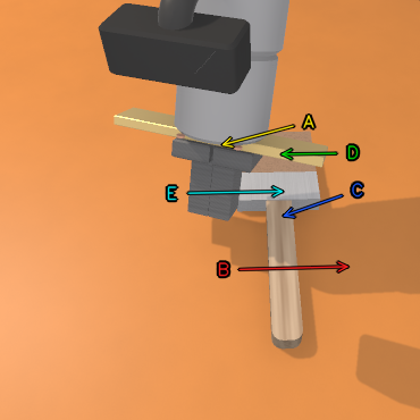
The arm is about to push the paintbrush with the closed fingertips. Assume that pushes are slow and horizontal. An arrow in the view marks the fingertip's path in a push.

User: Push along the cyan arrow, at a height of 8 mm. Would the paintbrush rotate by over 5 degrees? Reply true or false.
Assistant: true
